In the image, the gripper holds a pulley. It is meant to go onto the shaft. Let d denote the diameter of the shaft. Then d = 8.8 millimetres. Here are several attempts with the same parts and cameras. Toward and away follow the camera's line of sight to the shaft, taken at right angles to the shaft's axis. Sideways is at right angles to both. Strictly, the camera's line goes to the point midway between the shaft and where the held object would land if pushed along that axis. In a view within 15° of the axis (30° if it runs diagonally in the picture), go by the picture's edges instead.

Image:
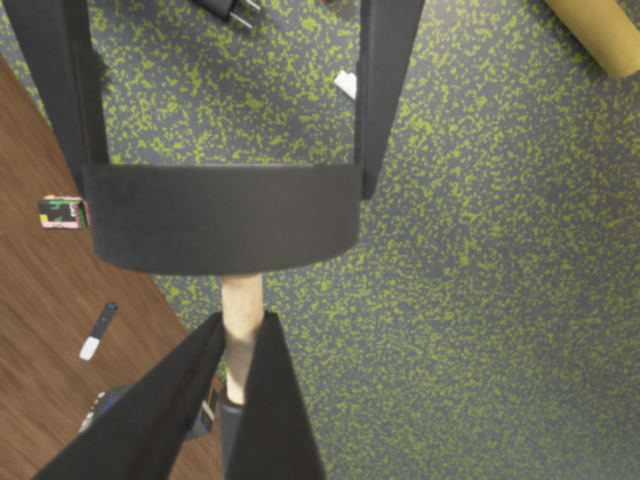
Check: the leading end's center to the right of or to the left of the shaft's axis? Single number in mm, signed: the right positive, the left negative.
-0.6
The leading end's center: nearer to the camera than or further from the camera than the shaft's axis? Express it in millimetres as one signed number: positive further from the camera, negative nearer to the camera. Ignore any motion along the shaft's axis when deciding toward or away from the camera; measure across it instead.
-0.3
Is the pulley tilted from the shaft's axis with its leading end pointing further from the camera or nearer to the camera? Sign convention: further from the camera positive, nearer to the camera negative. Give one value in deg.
0
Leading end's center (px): [236, 238]

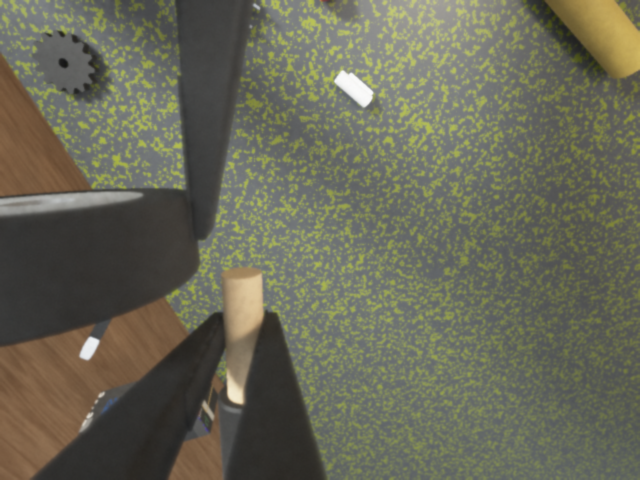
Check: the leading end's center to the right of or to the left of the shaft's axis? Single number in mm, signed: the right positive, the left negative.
-34.6
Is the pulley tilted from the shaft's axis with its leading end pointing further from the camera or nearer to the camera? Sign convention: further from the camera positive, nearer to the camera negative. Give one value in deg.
0
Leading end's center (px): [57, 284]

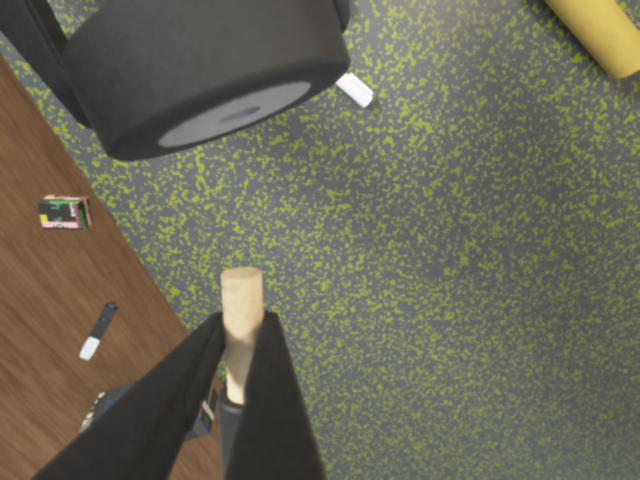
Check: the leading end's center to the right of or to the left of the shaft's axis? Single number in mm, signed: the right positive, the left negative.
0.6
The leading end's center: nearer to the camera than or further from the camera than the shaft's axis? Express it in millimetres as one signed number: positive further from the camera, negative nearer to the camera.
4.4
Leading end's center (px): [237, 116]

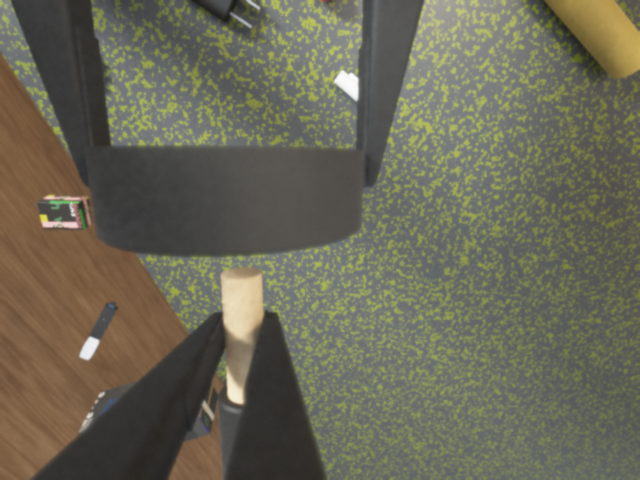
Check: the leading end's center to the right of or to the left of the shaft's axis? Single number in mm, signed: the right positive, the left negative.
0.0
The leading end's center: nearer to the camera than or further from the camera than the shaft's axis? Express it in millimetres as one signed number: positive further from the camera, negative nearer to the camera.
0.0
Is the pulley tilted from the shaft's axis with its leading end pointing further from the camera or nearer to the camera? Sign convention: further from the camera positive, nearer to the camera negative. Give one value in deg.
0
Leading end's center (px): [239, 225]
